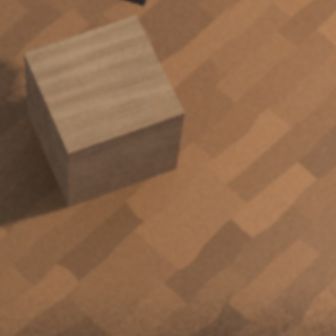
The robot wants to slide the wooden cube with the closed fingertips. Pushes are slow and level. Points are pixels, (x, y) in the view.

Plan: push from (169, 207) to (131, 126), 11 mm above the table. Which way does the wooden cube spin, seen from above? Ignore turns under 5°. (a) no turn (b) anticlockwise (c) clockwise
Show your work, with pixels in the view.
In the view, it goes mostly up.
The center of mass is at (102, 112). Projected to the push's height, it's at (101, 130).
The push's line passes right of the center of mass.
Pushing up, right of the center of mass, turns it counterclockwise.
Answer: b
